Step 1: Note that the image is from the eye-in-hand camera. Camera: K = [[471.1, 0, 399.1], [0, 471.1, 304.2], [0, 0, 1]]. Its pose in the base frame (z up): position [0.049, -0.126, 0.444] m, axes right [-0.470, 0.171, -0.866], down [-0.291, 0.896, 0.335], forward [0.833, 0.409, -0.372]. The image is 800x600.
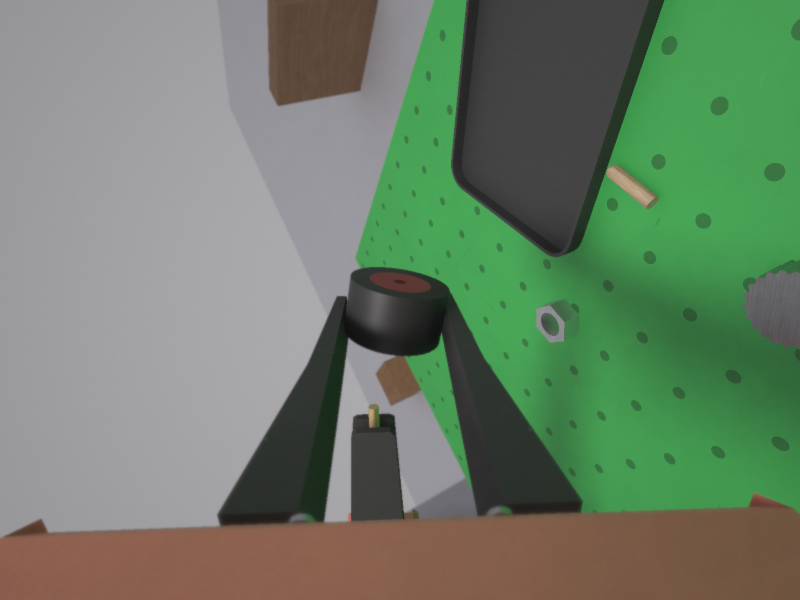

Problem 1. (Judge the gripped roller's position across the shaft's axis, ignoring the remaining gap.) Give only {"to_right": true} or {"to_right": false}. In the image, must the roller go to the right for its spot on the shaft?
{"to_right": false}
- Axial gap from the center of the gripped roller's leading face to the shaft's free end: 2.6 cm
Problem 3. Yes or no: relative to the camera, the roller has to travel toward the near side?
Yes
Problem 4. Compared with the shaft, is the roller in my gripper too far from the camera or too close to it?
It's too far from the camera.
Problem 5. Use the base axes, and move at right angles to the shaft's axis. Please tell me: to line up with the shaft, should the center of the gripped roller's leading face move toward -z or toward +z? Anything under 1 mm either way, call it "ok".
+z
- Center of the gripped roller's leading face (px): [391, 335]
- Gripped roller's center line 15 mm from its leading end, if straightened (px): [390, 298]
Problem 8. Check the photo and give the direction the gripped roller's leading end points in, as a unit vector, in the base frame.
[0.08, 0.94, 0.33]
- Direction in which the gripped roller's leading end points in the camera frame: [-0.16, 0.93, 0.33]
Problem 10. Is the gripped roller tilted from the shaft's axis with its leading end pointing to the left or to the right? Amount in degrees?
10° left
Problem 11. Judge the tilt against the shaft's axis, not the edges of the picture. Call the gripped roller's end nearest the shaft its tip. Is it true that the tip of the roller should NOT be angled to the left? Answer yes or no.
yes
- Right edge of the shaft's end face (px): [378, 406]
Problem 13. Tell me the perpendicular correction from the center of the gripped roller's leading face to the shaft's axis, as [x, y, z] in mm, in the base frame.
[-4.1, -1.8, 10.4]
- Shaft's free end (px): [373, 406]
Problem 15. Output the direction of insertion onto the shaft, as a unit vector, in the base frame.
[0.00, 0.98, 0.18]
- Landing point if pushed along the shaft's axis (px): [392, 395]
